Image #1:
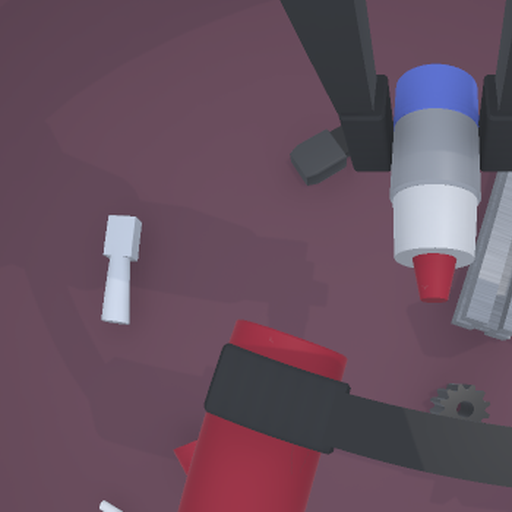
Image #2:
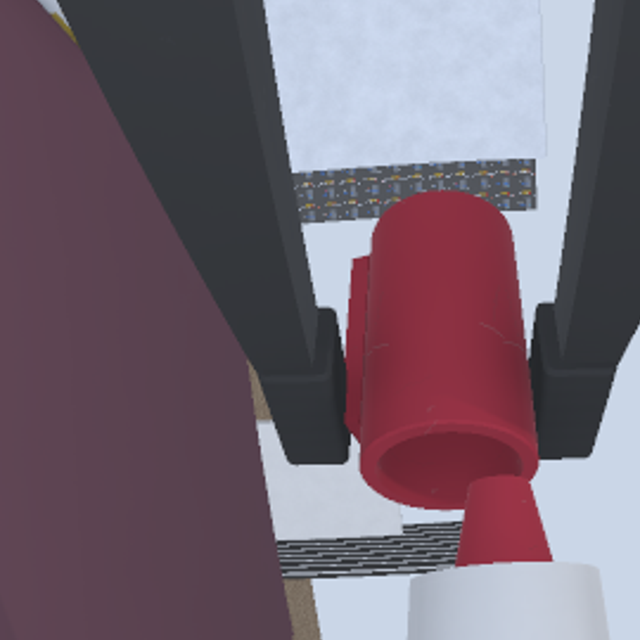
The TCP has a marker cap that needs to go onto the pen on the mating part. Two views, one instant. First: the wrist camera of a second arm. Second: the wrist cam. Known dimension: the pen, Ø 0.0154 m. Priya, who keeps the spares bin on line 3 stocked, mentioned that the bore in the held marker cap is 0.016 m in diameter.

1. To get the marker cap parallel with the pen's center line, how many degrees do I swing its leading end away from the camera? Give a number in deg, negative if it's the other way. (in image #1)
-1
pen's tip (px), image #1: (434, 300)
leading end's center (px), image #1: (292, 340)
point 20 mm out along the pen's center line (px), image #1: (432, 418)
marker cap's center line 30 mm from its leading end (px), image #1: (243, 503)
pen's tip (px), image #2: (499, 484)
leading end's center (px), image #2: (449, 471)
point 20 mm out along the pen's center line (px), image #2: (484, 260)
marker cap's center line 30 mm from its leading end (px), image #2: (443, 272)
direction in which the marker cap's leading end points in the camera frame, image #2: [0.02, 0.81, -0.59]
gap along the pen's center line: 8.3 mm
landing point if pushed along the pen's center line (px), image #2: (452, 546)
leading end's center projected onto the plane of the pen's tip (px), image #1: (296, 292)

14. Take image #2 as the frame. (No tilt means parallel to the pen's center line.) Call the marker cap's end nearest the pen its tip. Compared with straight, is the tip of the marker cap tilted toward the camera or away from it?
The tip is tilted 12° toward the camera.
